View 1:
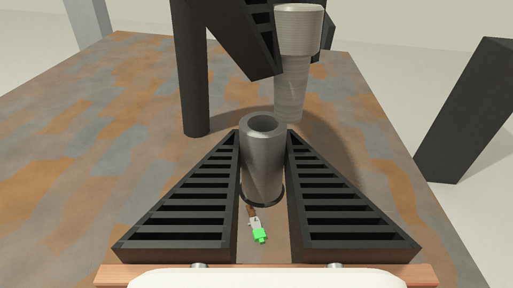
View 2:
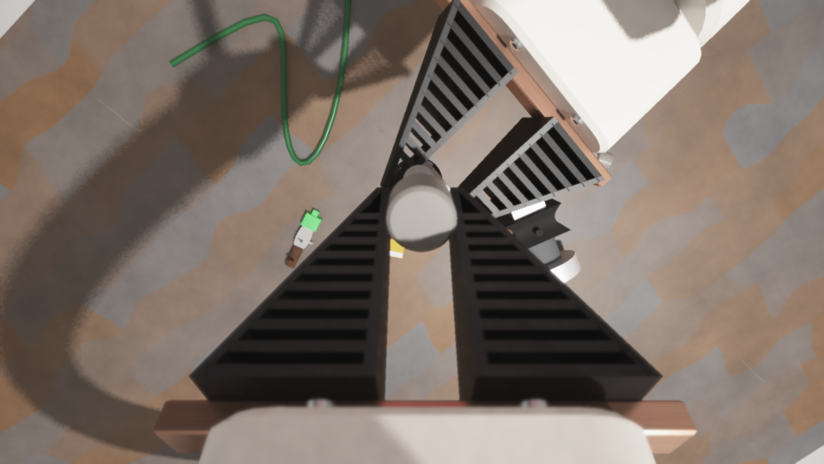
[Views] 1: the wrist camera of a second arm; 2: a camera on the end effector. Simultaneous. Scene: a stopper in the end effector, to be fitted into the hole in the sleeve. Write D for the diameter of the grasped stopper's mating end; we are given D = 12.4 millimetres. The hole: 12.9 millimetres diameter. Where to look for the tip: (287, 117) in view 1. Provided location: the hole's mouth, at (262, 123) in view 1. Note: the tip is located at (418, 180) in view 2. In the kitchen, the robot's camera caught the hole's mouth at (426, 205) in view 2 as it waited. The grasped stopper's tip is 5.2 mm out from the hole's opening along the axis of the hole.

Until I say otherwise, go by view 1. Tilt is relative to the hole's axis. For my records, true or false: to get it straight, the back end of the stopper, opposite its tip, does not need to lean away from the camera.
True
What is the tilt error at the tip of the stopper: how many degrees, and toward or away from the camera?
6° toward the camera
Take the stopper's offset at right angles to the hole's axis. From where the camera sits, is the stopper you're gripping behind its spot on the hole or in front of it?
In front
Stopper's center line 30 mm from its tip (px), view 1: (293, 34)
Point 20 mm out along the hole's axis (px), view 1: (263, 76)
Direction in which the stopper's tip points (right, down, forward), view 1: [0.00, 0.85, 0.53]
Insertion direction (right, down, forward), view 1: [0.00, 0.79, 0.61]
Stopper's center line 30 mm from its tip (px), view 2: (420, 209)
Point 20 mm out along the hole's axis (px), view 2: (434, 221)
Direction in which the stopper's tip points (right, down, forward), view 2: [0.00, -0.37, 0.93]
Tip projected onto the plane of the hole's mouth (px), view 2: (417, 177)
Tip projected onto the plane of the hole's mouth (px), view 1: (286, 129)
